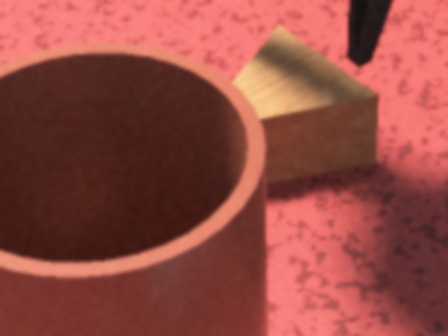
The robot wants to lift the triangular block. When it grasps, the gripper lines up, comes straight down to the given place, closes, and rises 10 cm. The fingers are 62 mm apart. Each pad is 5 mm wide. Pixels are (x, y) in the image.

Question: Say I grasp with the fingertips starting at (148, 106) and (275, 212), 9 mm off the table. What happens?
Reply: It's held firmly, and lifts cleanly.
